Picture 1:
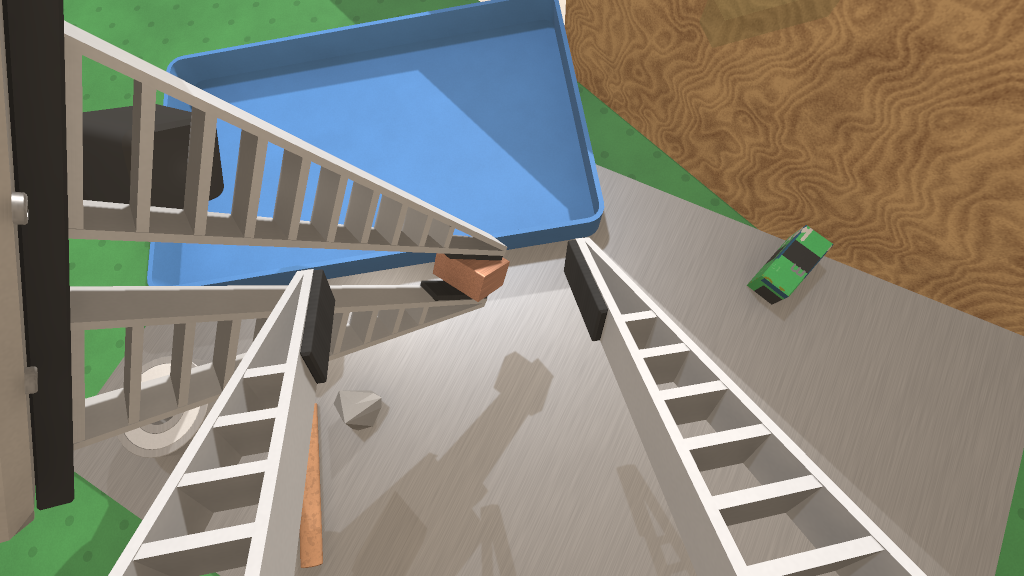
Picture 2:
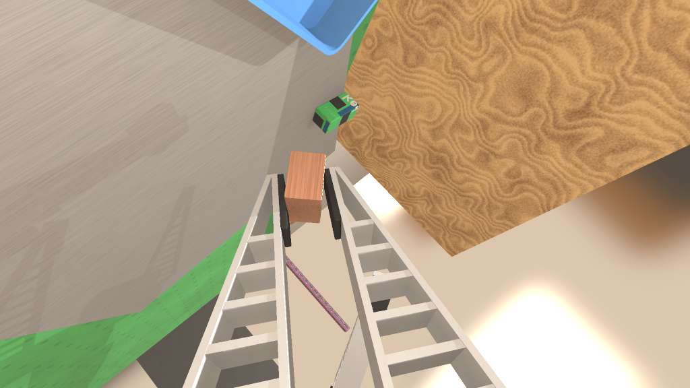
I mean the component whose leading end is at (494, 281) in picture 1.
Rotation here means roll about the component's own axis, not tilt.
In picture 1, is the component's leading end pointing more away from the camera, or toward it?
toward

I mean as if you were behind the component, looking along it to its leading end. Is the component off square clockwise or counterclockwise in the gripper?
clockwise

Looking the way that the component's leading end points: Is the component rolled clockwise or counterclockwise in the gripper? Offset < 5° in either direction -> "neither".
clockwise

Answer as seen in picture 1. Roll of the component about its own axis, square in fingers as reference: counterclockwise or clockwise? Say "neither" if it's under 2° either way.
counterclockwise
